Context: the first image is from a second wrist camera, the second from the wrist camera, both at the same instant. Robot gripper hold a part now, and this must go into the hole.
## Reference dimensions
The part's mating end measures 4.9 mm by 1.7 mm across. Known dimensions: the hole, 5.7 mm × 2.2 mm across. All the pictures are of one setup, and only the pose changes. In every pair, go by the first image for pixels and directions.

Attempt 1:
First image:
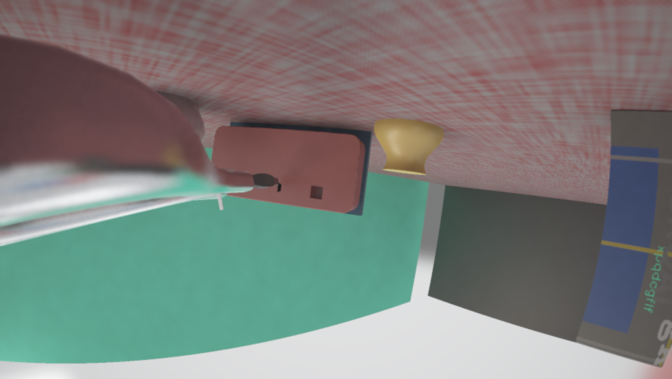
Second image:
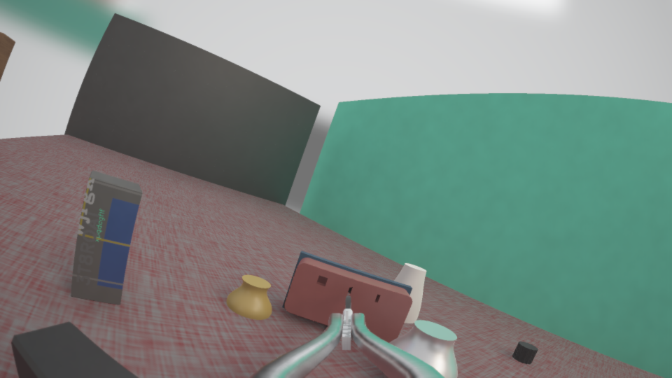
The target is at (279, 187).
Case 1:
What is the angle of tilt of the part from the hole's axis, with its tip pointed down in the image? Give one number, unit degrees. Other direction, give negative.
0
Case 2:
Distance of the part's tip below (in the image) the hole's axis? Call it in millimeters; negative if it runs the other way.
-3.3
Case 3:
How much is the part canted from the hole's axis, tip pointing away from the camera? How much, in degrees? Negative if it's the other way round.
3
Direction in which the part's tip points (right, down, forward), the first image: [0.17, -0.01, 0.99]

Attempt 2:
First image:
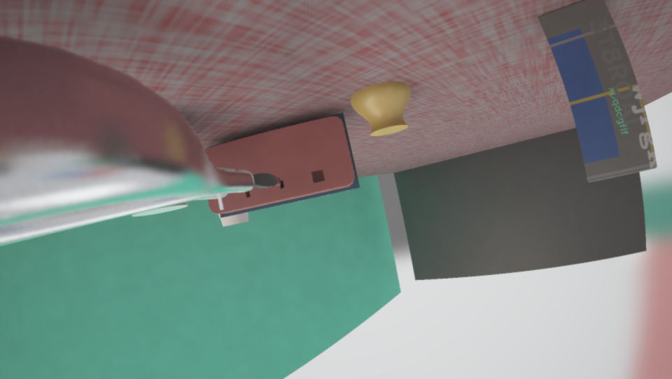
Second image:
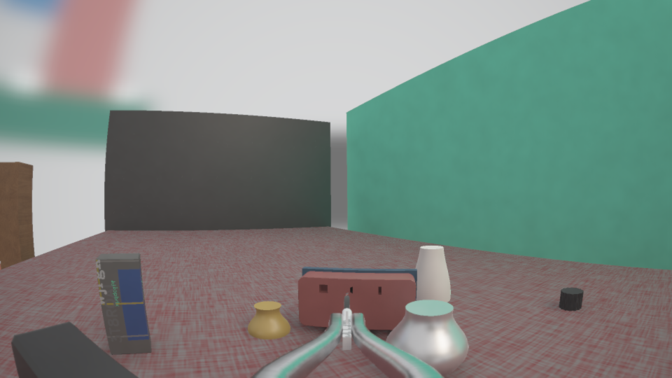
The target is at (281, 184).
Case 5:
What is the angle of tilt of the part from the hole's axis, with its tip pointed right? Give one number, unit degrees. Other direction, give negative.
8
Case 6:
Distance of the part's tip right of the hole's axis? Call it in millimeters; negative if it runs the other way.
1.3
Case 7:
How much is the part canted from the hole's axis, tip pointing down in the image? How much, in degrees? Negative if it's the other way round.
-2
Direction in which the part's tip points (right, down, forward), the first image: [0.19, -0.01, 0.98]

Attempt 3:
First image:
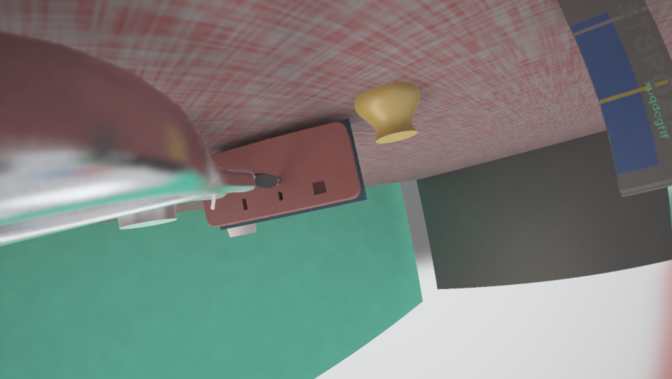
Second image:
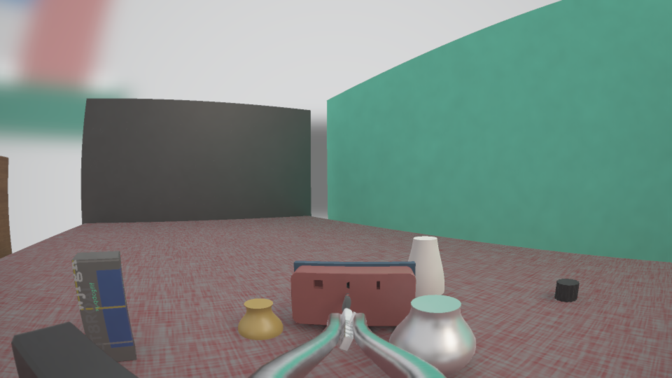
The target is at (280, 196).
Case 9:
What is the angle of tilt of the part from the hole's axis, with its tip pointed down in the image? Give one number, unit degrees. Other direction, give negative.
-4
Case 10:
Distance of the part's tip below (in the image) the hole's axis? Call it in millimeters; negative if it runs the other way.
-8.0
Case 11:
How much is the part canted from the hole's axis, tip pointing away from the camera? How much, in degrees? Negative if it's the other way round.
-3
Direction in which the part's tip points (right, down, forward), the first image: [0.19, -0.01, 0.98]

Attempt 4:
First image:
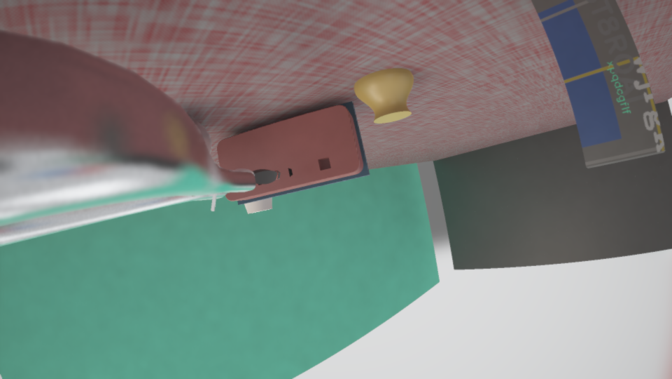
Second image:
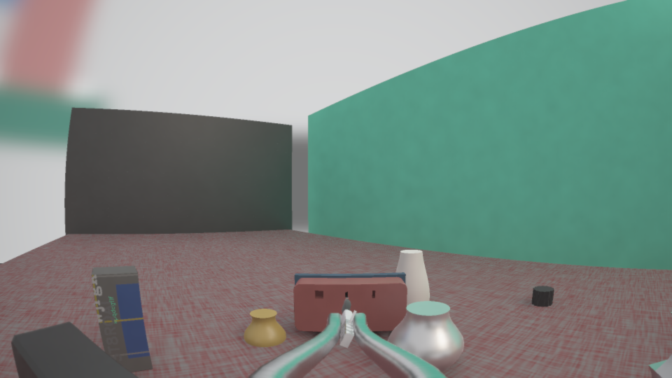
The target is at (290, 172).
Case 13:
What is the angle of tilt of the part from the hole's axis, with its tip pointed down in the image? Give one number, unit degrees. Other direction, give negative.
-3
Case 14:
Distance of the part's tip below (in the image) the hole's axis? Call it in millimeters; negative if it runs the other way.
2.5
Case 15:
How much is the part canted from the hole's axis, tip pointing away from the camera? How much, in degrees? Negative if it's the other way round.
1
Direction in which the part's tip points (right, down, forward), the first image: [0.18, -0.07, 0.98]

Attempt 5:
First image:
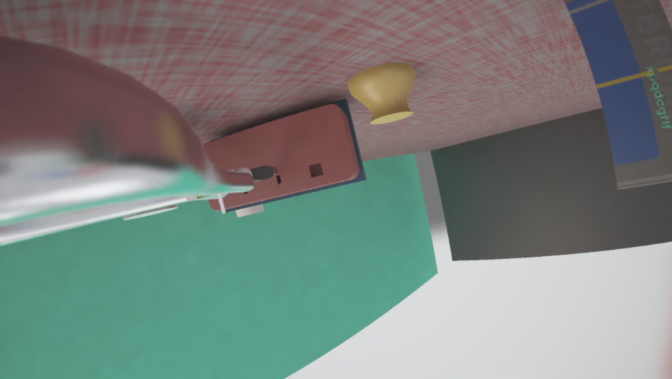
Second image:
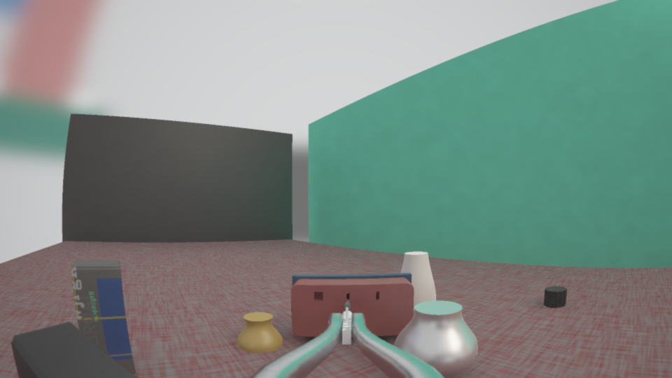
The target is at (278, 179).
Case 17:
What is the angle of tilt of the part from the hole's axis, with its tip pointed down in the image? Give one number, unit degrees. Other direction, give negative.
-4
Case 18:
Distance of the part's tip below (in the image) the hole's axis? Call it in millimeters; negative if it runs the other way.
-4.9
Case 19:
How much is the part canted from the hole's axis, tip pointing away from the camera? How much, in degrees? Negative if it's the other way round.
1
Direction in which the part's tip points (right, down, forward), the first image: [0.16, -0.13, 0.98]
